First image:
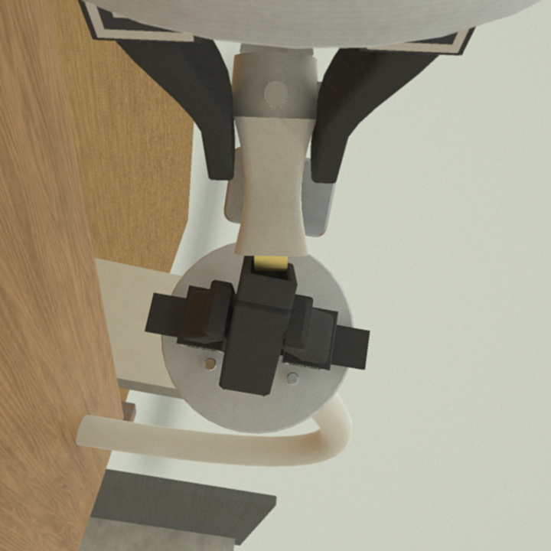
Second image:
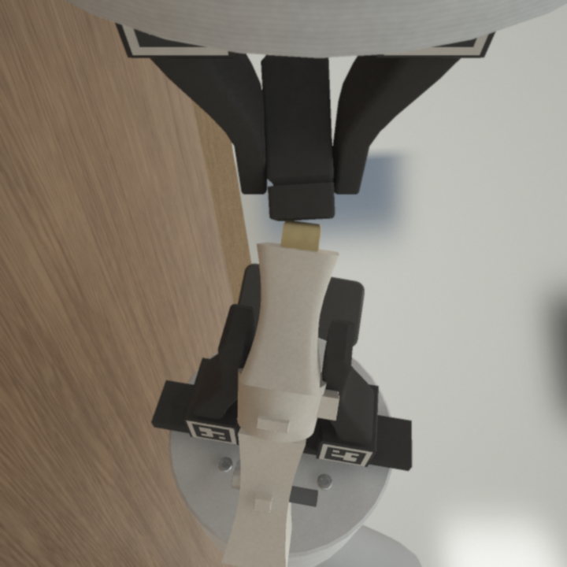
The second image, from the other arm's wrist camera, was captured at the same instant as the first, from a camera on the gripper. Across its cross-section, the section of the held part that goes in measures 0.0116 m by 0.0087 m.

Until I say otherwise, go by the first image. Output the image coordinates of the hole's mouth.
(269, 268)
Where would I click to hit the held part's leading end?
(270, 264)
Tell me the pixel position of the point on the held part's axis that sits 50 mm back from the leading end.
(275, 64)
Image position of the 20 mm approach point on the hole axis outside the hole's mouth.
(285, 197)
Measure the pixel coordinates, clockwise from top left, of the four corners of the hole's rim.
(252, 257), (286, 264), (289, 280), (250, 272)
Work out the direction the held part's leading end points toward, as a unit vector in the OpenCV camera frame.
[-0.03, 0.94, 0.34]
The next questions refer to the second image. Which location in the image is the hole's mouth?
(303, 218)
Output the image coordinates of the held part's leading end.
(304, 222)
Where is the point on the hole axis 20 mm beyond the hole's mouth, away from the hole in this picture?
(307, 300)
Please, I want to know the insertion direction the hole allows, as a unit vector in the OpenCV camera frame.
[-0.05, -0.99, -0.10]
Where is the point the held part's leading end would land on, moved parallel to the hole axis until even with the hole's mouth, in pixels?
(303, 218)
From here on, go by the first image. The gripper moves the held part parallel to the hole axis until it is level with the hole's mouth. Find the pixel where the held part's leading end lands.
(269, 267)
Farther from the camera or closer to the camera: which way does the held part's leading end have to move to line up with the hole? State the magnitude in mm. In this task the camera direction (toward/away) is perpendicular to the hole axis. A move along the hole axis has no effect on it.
closer, 1 mm
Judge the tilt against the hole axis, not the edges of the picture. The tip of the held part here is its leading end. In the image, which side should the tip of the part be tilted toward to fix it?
Left
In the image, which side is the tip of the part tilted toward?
Right
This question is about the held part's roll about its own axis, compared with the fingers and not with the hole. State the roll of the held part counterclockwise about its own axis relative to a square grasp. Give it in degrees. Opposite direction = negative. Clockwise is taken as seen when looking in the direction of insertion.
0
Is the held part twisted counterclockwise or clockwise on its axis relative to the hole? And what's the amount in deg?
0 deg
